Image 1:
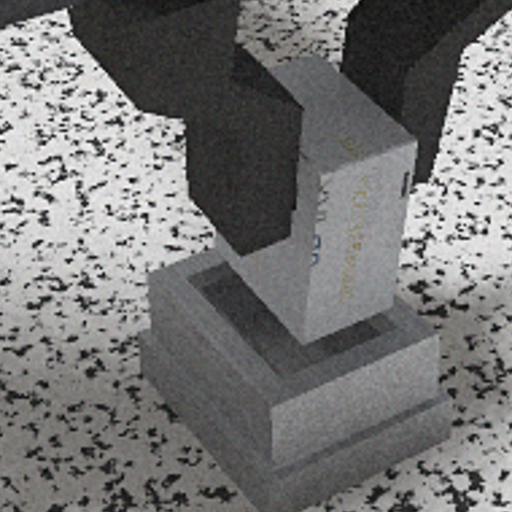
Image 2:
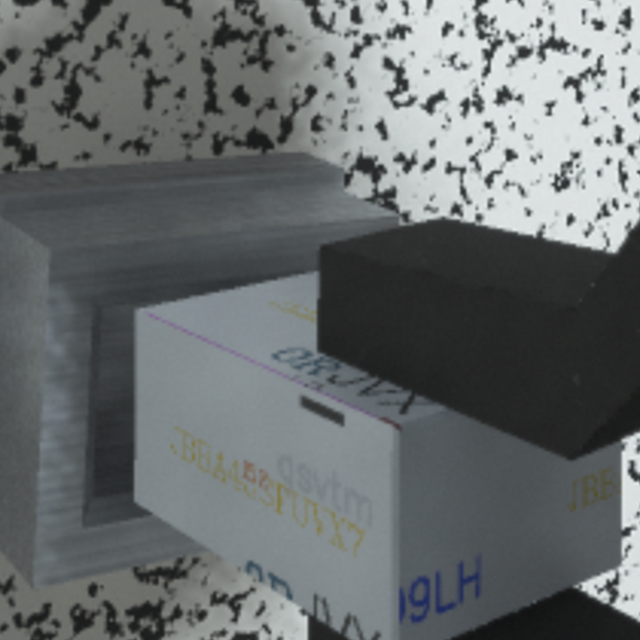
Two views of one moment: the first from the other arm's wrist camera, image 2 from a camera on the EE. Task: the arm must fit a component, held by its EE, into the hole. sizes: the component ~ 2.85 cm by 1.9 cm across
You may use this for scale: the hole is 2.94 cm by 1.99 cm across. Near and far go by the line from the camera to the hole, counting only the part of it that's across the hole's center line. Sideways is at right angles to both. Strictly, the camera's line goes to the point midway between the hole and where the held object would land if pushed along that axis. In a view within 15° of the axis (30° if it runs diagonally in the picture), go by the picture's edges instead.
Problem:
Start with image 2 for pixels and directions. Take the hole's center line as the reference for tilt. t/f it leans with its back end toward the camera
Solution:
false
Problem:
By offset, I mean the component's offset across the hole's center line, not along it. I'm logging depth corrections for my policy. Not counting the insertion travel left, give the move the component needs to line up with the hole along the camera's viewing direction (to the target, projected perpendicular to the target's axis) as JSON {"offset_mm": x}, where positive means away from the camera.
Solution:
{"offset_mm": 2.0}
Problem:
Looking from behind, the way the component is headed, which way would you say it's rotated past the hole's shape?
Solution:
Counterclockwise.
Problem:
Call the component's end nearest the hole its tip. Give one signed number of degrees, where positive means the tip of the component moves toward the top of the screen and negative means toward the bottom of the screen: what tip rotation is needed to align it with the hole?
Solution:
6
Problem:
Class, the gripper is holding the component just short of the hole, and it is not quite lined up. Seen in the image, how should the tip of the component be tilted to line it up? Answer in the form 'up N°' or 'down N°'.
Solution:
up 6°
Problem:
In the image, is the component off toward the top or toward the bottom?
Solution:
Top
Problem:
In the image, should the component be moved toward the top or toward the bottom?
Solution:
Bottom
